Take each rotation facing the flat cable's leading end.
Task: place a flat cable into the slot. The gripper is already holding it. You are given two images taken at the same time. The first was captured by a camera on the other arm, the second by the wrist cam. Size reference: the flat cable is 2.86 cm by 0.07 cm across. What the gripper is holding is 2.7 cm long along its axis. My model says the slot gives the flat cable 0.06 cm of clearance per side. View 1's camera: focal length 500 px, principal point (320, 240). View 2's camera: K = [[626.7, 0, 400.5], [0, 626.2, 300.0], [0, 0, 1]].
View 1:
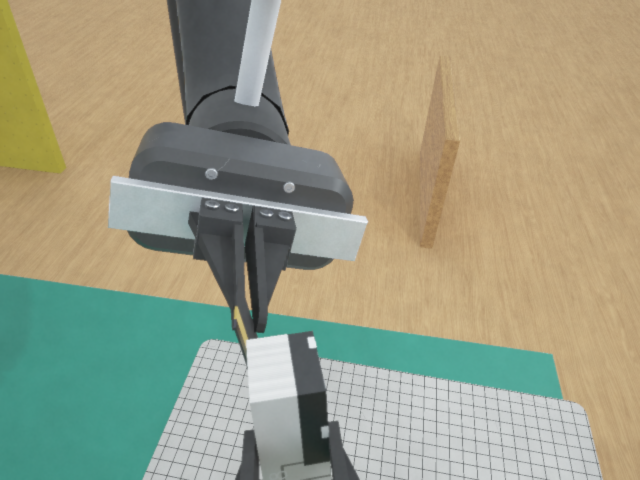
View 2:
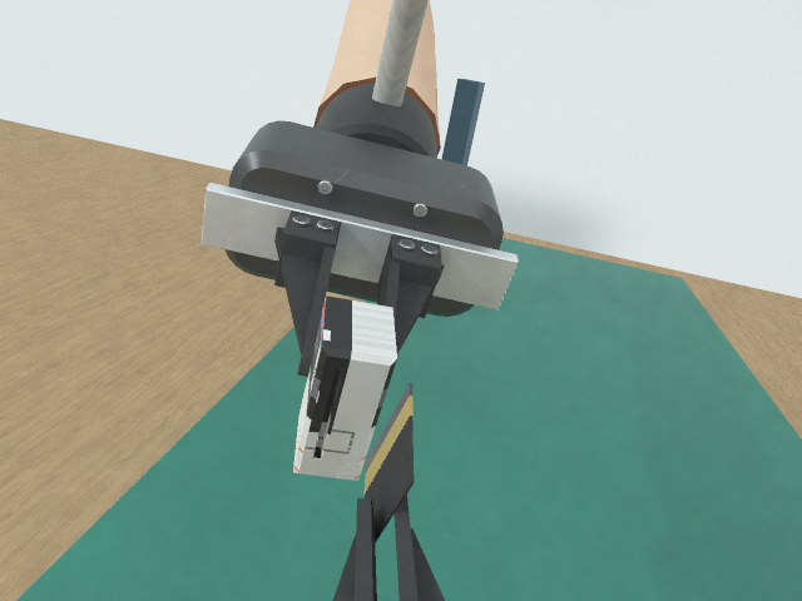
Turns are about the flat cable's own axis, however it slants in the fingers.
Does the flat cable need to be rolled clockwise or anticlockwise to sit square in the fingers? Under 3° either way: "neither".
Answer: clockwise
